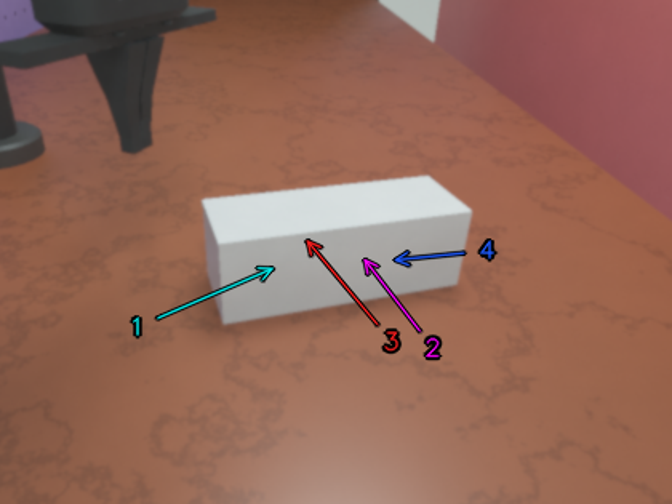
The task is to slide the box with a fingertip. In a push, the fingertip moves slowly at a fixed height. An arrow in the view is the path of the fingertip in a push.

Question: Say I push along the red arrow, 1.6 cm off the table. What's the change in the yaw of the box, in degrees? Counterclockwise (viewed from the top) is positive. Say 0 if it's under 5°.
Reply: -34
